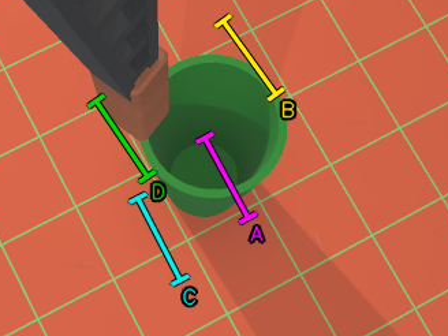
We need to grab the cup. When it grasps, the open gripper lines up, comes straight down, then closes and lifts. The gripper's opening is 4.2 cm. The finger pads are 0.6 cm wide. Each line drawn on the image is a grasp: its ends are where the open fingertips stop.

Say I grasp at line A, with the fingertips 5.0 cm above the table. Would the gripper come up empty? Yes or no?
No
